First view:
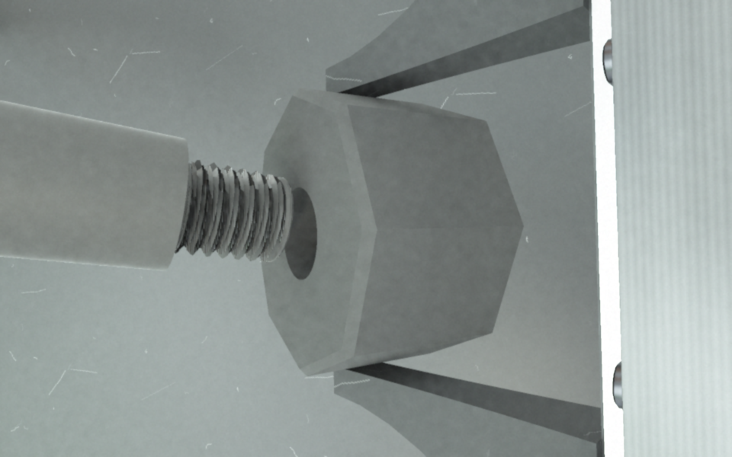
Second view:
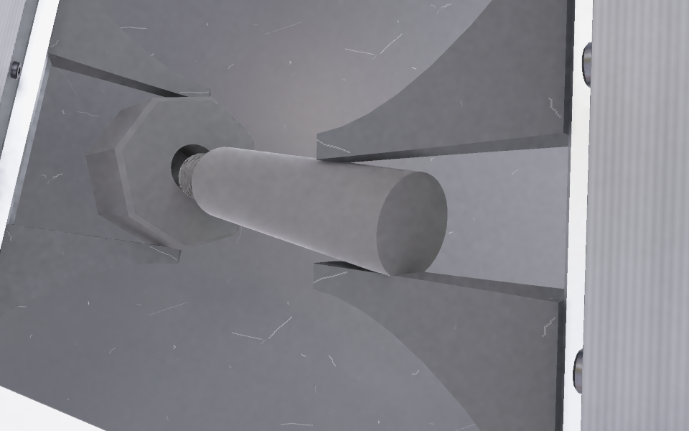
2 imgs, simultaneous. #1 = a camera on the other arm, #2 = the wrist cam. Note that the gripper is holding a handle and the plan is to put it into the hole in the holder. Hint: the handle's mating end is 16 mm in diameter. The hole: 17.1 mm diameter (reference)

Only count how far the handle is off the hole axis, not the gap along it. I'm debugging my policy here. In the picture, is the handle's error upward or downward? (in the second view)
Downward

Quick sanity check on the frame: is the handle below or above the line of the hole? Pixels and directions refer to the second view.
Below

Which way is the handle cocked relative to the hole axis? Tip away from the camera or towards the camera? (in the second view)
Away

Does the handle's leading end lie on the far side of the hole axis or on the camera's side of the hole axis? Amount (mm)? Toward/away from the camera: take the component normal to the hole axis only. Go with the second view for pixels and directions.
Camera's side, 0.5 mm

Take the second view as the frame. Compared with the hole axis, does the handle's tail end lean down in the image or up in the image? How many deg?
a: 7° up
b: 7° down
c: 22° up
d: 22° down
b

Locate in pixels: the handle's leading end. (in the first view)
(277, 219)

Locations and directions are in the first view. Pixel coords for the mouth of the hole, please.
(298, 233)

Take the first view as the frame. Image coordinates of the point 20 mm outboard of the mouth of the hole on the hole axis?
(184, 236)

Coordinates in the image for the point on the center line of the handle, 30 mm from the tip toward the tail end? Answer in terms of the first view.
(87, 191)

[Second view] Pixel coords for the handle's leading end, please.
(200, 176)

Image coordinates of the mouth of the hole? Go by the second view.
(195, 169)

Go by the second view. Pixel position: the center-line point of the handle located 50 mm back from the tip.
(285, 196)

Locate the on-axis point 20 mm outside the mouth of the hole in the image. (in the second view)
(226, 166)

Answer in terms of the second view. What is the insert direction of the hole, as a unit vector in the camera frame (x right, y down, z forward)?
[-0.71, -0.02, 0.70]

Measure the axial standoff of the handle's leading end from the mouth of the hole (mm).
3.9 mm

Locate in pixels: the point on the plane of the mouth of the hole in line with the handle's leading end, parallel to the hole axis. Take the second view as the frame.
(195, 177)

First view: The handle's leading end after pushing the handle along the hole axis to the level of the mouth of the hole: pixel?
(297, 219)

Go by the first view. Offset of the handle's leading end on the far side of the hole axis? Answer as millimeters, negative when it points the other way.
0.5
